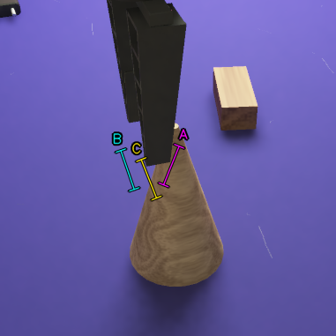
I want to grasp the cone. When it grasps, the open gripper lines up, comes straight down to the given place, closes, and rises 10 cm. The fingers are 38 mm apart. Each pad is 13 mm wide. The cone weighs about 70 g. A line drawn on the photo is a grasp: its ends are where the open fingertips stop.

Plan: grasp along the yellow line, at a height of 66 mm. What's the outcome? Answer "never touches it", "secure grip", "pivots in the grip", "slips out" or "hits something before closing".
slips out
